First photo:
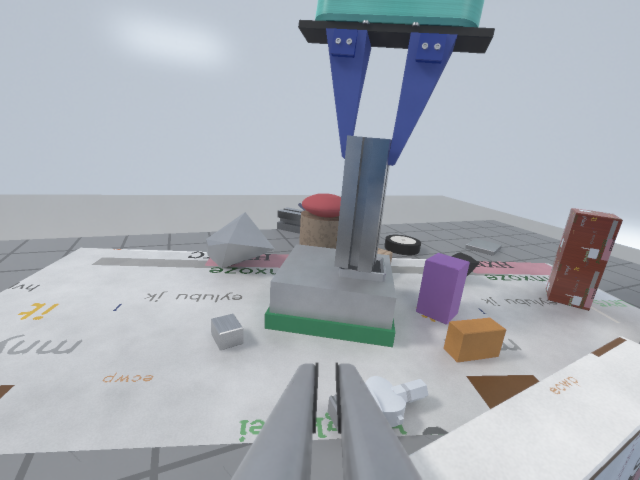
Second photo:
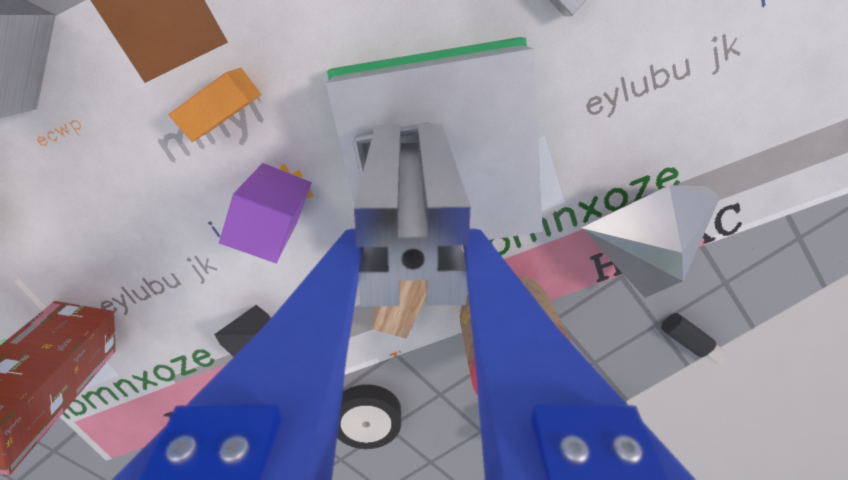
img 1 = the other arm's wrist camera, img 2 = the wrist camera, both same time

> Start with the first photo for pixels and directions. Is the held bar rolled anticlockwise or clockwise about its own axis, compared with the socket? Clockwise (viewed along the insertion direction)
Clockwise
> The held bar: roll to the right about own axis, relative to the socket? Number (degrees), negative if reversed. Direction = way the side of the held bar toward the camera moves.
-9
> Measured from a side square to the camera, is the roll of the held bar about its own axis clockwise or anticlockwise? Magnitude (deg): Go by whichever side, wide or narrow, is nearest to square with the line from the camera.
8 deg clockwise
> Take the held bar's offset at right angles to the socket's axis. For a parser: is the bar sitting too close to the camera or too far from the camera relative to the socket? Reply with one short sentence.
It is too close to the camera.
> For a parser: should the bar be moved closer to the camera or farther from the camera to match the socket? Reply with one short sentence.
It should be moved farther from the camera.
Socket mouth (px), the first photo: [362, 262]
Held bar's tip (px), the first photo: [356, 263]
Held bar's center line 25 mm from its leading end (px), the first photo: [359, 234]
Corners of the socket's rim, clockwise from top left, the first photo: [346, 254], [380, 258], [381, 271], [343, 267]
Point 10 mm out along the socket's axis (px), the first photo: [364, 251]
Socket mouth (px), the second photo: [399, 171]
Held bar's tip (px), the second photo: [409, 157]
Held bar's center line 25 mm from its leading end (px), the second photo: [409, 173]
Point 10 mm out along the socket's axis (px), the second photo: [399, 177]
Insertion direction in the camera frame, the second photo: [-0.04, -0.44, 0.90]
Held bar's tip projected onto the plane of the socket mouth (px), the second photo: [409, 156]
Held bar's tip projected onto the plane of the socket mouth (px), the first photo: [355, 264]
